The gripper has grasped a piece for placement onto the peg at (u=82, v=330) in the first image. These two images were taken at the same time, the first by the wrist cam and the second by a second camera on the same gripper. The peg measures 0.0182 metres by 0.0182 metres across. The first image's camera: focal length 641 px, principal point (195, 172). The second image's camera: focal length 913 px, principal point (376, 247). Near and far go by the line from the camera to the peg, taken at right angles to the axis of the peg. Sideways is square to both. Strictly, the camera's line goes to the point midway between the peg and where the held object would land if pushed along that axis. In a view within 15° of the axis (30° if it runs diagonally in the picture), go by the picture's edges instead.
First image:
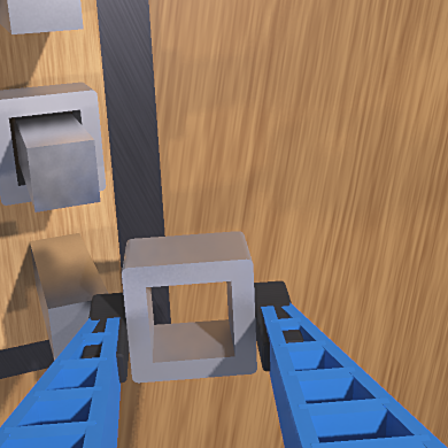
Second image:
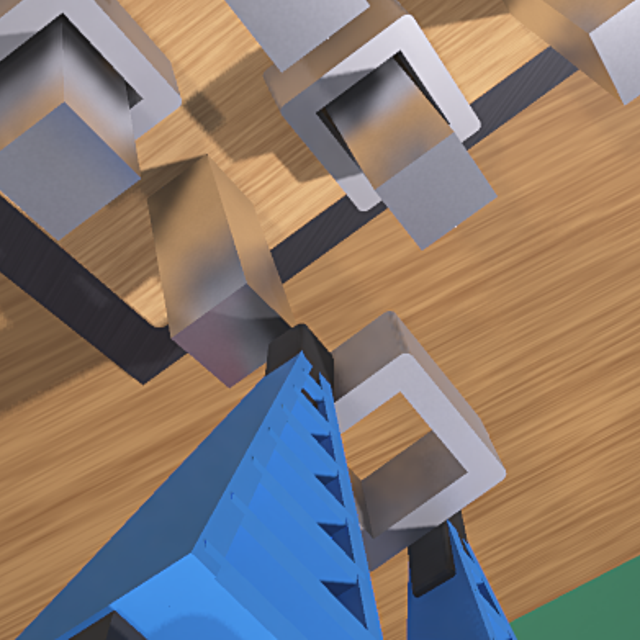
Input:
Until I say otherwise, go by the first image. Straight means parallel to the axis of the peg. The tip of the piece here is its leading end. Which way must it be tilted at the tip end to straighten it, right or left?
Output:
left

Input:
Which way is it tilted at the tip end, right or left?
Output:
right

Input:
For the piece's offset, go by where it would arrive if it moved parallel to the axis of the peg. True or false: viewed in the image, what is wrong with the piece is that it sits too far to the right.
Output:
True

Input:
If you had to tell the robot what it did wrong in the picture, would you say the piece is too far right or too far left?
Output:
I'd say it's too far right.

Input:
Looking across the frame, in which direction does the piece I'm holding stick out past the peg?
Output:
To the right.
